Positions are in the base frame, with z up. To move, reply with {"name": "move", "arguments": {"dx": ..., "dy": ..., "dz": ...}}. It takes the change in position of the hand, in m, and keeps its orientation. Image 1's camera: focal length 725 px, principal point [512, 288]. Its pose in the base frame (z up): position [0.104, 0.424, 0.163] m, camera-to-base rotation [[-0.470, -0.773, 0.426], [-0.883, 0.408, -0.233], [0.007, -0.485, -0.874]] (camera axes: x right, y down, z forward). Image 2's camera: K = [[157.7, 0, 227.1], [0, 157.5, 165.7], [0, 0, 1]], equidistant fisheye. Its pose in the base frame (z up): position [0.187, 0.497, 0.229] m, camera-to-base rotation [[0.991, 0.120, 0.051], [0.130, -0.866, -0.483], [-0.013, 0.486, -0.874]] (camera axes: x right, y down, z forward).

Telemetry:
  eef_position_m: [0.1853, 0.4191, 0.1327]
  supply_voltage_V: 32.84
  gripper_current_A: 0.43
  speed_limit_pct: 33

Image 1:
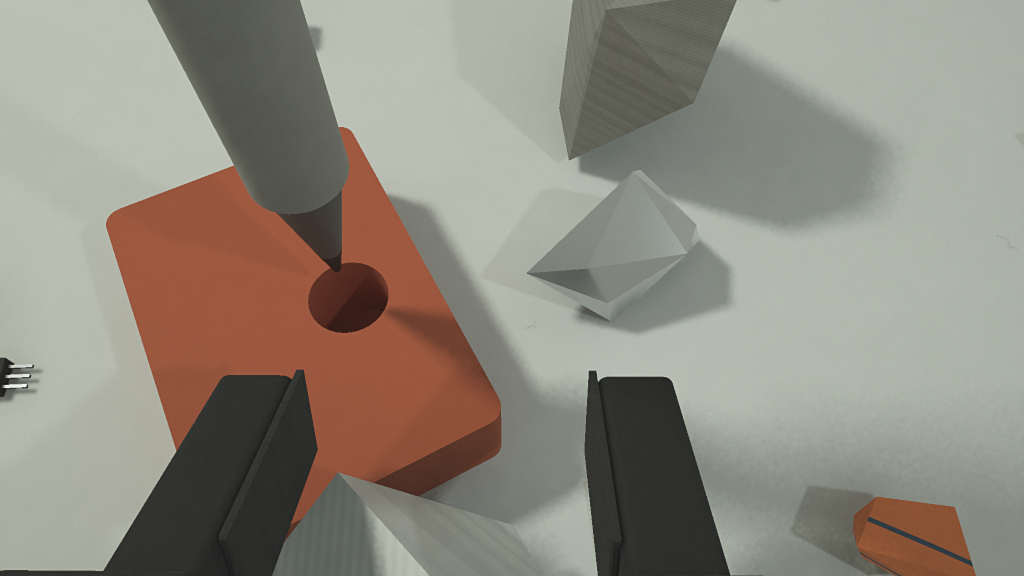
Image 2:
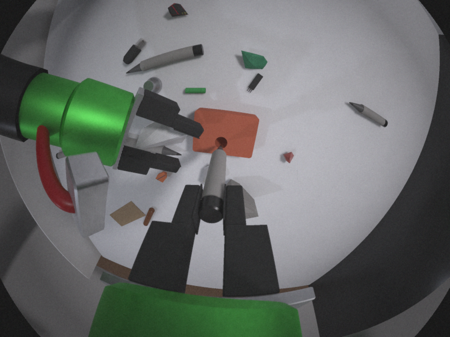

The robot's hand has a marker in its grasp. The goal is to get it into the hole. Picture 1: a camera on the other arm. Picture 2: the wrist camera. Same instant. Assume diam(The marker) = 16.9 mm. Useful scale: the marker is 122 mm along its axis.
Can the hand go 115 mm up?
{"name": "move", "arguments": {"dx": 0.0000, "dy": 0.0000, "dz": 0.1150}}
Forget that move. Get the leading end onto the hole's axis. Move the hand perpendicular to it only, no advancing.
{"name": "move", "arguments": {"dx": -0.0001, "dy": 0.0000, "dz": 0.0000}}
